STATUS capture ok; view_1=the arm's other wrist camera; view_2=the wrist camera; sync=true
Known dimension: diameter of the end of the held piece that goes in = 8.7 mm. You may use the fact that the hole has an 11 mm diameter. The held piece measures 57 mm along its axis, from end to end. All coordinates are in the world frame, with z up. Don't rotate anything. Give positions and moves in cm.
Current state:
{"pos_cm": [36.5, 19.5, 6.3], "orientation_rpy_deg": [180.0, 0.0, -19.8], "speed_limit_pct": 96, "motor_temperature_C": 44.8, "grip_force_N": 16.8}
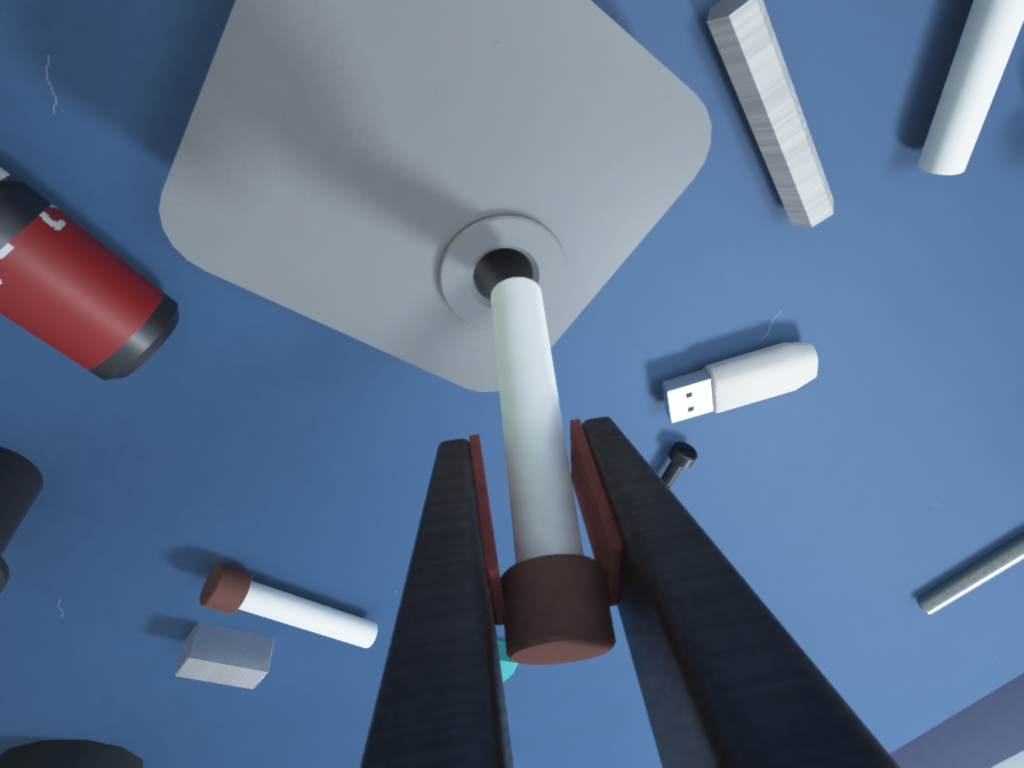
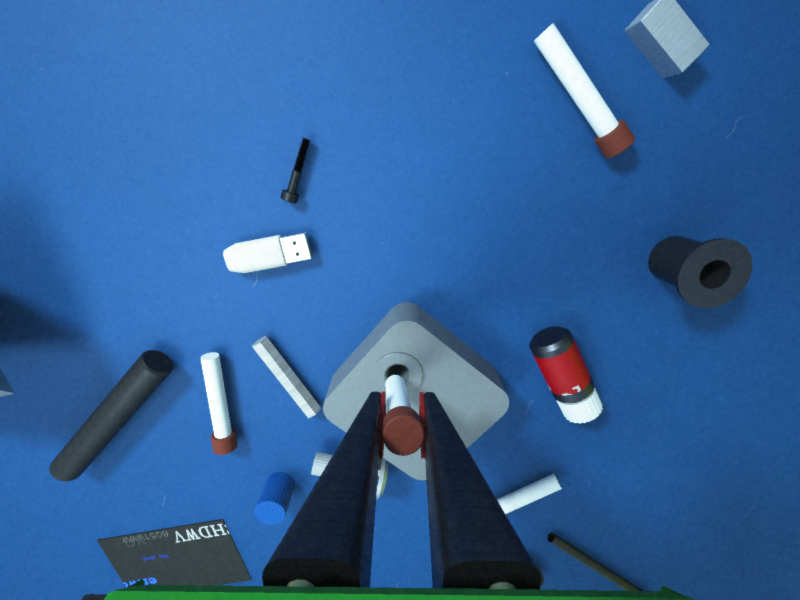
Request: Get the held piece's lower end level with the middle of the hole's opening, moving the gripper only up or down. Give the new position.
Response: [36.5, 19.5, 5.6]
